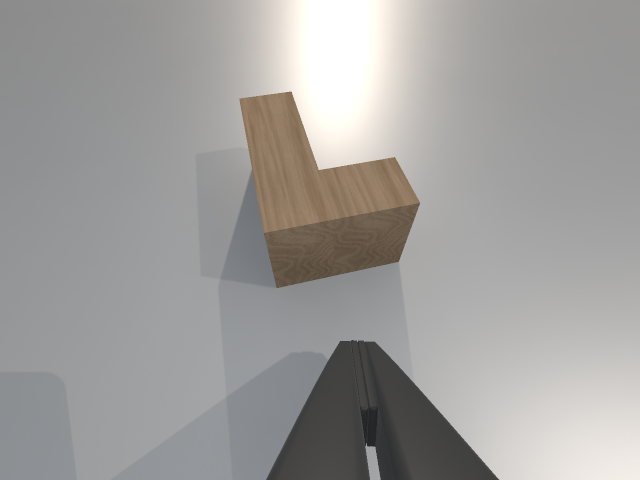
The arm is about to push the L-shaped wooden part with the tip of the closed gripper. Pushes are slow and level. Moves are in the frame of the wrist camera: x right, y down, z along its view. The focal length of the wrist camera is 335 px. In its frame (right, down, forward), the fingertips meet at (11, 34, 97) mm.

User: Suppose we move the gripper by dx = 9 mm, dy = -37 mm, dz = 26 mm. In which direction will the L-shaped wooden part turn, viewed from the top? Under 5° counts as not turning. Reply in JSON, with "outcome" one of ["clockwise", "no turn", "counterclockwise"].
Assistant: {"outcome": "counterclockwise"}

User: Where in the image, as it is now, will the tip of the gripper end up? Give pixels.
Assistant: (371, 229)

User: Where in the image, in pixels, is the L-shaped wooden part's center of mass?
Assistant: (304, 193)

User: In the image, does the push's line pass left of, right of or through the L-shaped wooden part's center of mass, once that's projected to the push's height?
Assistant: Right of it

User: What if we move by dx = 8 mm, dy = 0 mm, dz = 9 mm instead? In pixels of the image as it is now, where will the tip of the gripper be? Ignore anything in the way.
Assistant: (378, 346)

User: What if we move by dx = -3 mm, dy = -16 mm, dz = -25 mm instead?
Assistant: (356, 321)

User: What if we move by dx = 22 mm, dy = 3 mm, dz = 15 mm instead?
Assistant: (417, 349)

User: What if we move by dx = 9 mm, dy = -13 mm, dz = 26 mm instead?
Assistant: (373, 297)

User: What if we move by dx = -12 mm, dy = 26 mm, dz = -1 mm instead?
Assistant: (315, 449)

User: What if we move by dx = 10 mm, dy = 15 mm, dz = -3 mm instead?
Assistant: (392, 411)
